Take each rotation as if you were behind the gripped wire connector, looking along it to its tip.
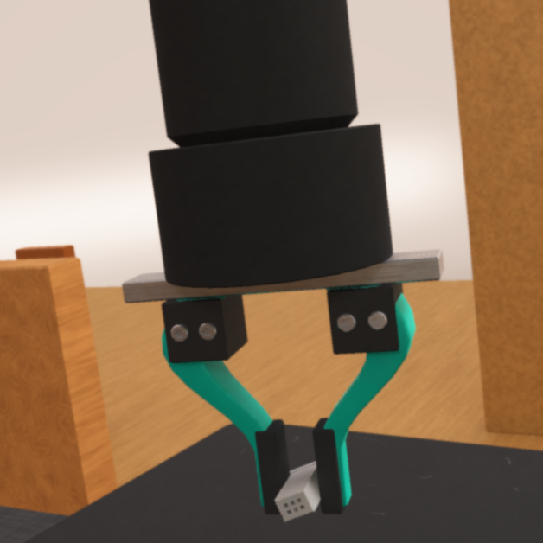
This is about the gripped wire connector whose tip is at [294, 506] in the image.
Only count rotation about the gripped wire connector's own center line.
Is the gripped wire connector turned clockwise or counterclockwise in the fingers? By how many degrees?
Clockwise, 20°
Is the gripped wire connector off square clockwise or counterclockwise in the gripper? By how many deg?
Clockwise, 20°
